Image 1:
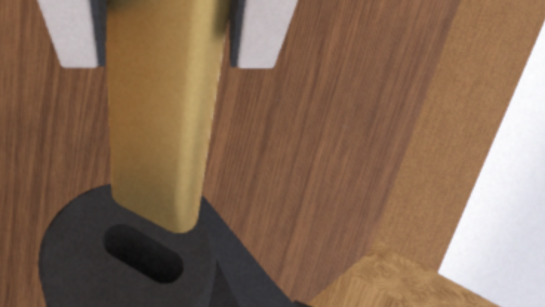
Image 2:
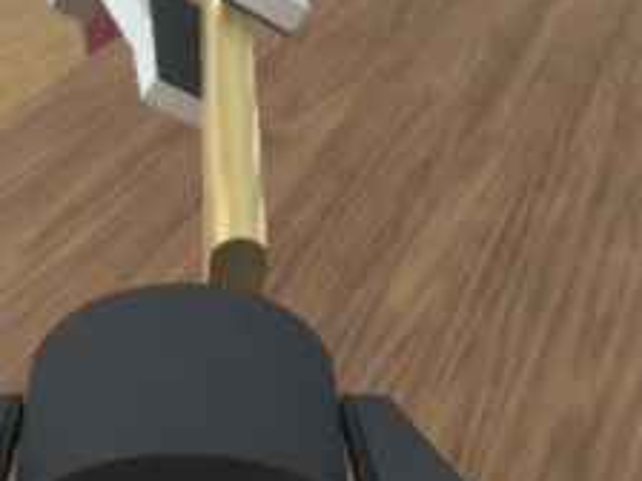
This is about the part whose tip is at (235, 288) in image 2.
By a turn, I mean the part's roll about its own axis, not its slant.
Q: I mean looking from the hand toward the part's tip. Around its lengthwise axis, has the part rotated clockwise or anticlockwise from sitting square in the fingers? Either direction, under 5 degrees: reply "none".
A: clockwise

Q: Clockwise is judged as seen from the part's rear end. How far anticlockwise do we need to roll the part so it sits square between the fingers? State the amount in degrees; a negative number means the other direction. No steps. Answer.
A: 30

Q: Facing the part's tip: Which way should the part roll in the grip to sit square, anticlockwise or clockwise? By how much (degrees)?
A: clockwise, 30 degrees
